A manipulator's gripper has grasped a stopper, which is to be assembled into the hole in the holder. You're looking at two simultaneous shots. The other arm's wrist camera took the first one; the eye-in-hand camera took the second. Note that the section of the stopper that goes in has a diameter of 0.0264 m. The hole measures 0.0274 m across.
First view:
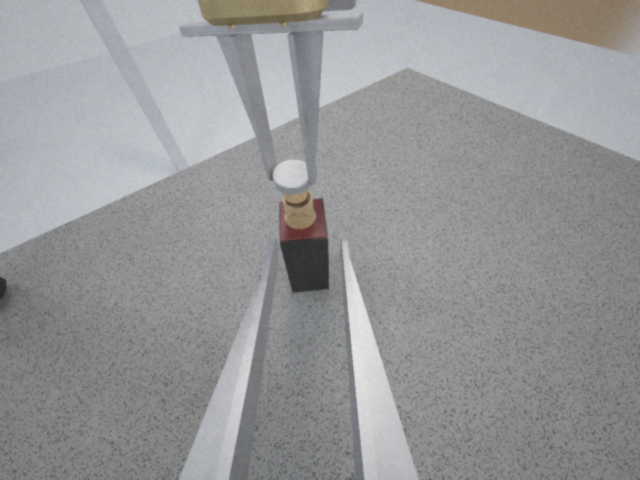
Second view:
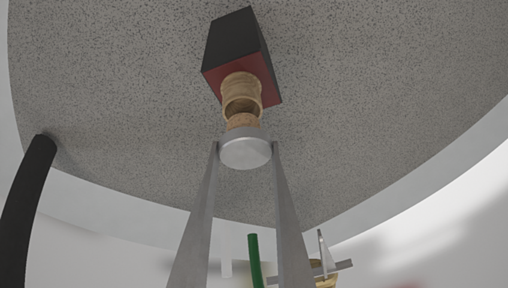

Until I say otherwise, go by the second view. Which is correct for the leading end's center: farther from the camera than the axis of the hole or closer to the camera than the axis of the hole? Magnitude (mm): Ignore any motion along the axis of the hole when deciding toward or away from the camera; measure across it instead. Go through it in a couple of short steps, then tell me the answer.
The second view: leading end at (243, 124), hole at (242, 112)
The first view: leading end at (295, 194), hole at (297, 197)
Let g be the gap along the axis, d the offset away from the second view's camera, and s the offset to the right in the second view
s ≈ -0.1 mm
In the second view it looks 9.0 mm out along the axis: 0.67 g + 0.75 d = 9.0
In the first view it looks 4.0 mm out along the axis: 0.71 g - 0.65 d - 0.27 s = 4.0
Solving: g = 9.1 mm, d = 3.9 mm
Answer: farther, 3.9 mm
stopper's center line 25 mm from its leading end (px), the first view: (292, 175)
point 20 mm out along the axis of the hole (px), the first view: (295, 183)
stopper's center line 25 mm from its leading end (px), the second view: (245, 151)
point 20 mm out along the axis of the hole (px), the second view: (243, 131)
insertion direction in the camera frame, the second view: [-0.08, -0.76, 0.65]
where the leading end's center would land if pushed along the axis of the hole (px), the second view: (242, 115)
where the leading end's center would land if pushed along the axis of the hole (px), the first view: (296, 200)

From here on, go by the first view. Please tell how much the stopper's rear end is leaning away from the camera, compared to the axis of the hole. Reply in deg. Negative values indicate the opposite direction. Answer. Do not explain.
-3
